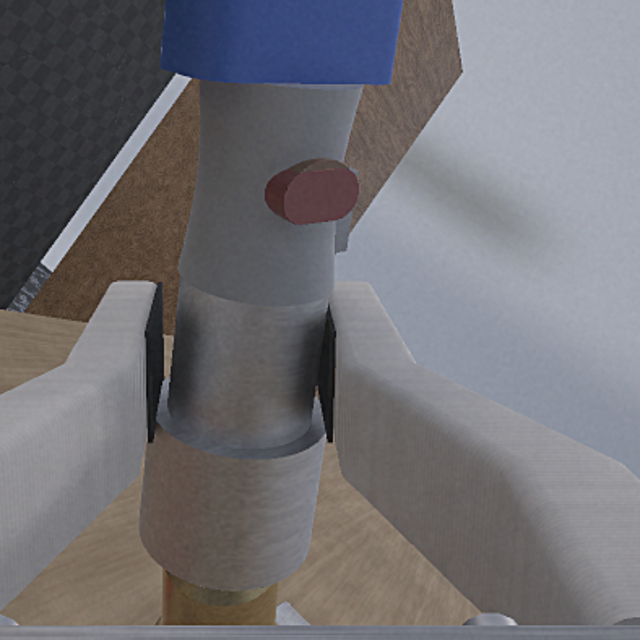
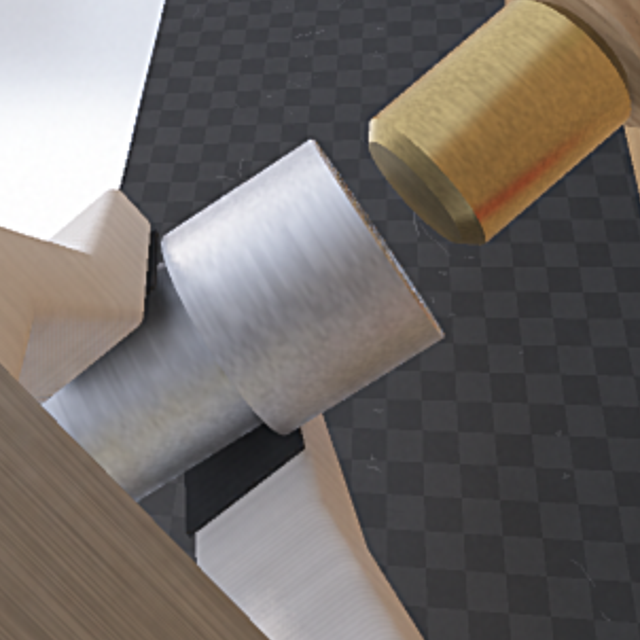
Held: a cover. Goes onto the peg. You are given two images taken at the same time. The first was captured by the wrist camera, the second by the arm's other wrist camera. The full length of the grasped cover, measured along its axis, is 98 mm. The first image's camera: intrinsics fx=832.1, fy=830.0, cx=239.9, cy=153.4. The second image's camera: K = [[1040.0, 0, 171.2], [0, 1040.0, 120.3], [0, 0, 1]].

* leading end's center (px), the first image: (224, 529)
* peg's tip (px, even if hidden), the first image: (222, 544)
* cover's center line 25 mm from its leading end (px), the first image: (241, 391)
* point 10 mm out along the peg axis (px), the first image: (224, 501)
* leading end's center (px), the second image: (377, 235)
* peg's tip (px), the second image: (413, 192)
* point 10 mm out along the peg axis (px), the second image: (353, 243)
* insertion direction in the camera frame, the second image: [0.77, -0.64, 0.08]
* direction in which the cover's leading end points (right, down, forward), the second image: [0.82, -0.55, -0.12]
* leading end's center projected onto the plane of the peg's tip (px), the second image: (423, 195)
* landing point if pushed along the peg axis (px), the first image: (222, 560)
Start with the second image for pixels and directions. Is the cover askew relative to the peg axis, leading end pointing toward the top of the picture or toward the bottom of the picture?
down
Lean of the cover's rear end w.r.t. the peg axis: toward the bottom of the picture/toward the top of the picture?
up
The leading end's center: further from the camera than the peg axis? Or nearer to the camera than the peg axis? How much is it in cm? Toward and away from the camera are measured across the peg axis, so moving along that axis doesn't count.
0.31 cm nearer
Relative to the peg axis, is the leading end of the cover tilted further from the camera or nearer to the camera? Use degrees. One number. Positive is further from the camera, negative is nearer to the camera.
-10
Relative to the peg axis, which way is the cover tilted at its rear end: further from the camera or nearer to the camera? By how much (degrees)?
10° further
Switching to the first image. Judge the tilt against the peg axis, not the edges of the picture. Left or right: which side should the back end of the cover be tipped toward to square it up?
Left
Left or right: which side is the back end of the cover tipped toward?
Right
